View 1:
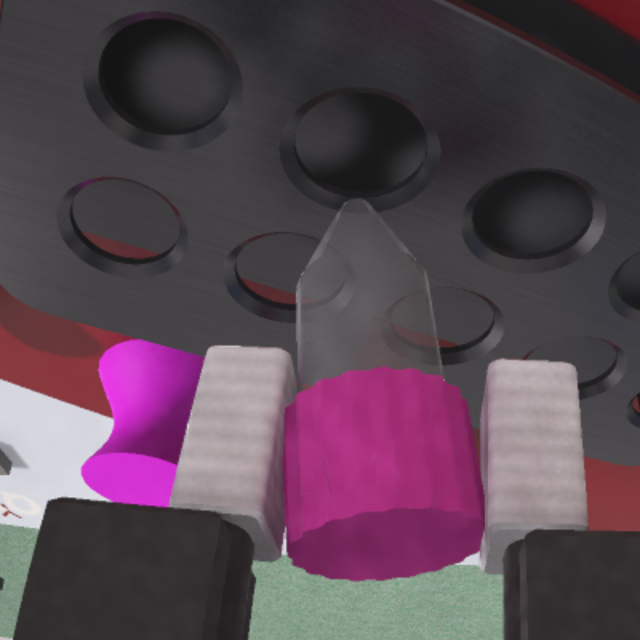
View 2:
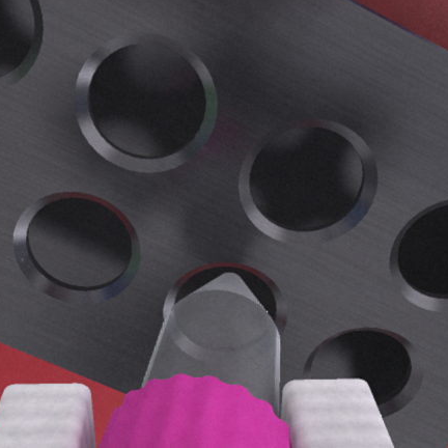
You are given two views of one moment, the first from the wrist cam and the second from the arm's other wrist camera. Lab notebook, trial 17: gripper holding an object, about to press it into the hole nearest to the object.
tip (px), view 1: (356, 209)
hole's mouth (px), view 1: (359, 154)
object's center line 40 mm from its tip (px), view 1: (382, 484)
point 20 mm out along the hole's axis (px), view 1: (349, 266)
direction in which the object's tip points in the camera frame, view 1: [-0.16, -0.85, 0.51]
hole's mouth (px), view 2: (225, 315)
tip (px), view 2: (230, 283)
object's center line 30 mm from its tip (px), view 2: (203, 433)
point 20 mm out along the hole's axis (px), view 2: (226, 408)
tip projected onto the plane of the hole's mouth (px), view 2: (229, 276)
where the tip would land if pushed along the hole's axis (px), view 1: (356, 199)

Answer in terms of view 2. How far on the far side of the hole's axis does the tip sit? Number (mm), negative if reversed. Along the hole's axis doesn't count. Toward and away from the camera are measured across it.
-7.7

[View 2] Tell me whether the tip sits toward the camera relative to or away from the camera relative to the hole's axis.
toward

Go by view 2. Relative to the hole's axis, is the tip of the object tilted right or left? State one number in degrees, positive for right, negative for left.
+6

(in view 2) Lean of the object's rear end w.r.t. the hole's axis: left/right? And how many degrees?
left, 6 degrees

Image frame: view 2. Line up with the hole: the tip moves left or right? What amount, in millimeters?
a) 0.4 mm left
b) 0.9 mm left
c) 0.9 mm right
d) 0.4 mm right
b

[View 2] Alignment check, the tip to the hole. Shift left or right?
left

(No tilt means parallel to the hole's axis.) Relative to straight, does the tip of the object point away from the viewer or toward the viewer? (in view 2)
away

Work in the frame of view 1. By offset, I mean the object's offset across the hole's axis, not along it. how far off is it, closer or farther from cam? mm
farther, 7.7 mm

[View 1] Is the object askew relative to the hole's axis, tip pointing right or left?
left

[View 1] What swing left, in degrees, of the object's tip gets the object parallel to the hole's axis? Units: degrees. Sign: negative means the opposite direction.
-7
